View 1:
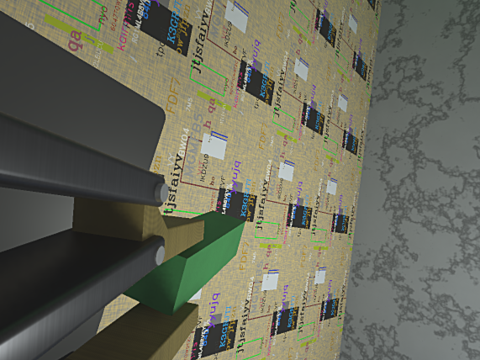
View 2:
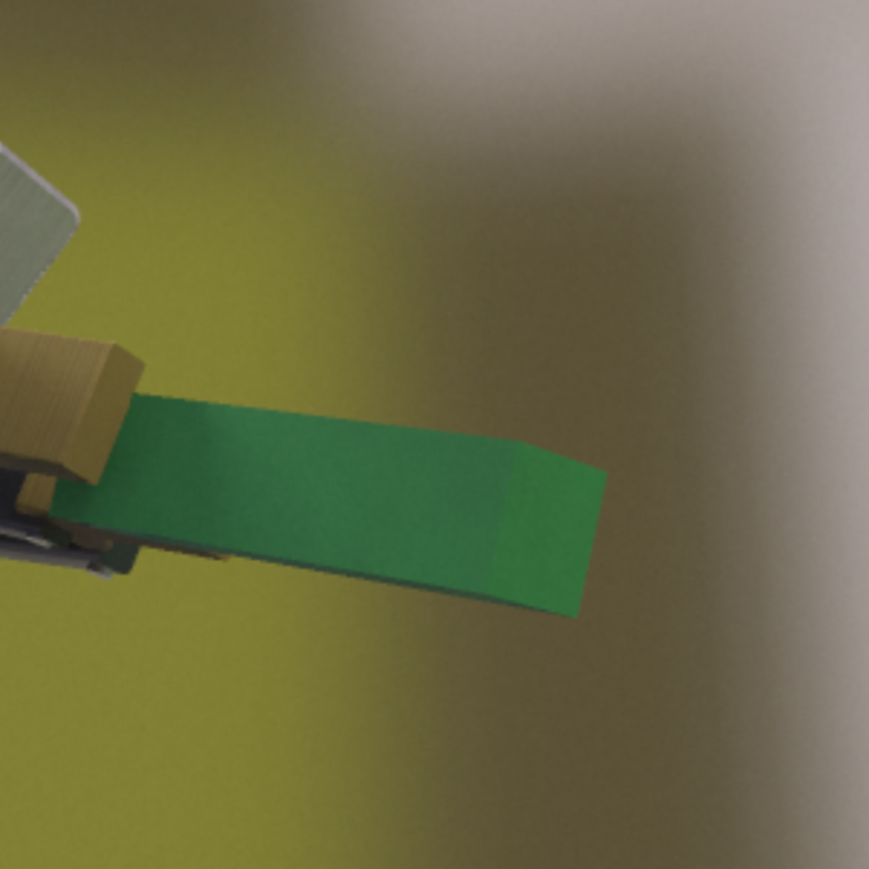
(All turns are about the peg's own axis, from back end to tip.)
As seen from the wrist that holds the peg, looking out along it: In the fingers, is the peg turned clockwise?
yes
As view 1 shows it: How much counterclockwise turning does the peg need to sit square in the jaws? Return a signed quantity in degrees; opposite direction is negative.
+12
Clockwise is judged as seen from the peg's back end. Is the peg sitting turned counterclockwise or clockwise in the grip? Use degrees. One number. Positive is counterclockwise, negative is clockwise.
-12
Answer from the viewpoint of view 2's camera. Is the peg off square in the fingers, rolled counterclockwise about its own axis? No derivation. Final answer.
yes
